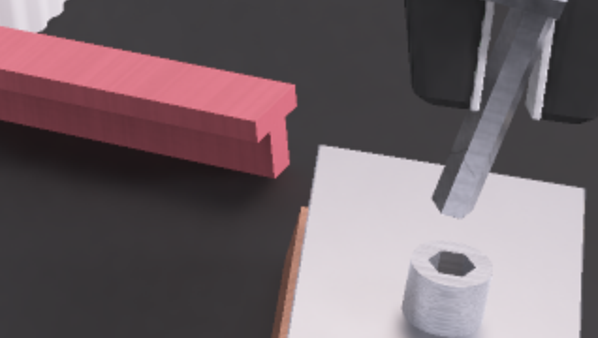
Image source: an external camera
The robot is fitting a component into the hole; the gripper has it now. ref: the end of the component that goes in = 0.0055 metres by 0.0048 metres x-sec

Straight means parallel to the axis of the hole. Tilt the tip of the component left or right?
Right

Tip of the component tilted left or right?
Left

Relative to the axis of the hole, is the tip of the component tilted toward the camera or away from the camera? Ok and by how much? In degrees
away, 8.0°

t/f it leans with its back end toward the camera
true

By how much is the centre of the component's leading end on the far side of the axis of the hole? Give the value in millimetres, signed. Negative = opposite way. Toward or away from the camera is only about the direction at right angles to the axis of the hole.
-3.0

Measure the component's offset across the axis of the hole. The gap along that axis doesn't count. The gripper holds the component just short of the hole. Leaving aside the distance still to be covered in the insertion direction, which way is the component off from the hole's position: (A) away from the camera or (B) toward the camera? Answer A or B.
B

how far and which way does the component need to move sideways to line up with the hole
1.4 mm right
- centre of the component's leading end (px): (451, 205)
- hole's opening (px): (452, 263)
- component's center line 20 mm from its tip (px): (501, 87)
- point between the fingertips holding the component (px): (502, 109)
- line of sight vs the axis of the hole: 57.6°
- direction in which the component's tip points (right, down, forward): [-0.29, 0.74, 0.61]
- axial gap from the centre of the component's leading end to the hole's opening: 10.3 mm
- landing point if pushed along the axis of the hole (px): (438, 273)
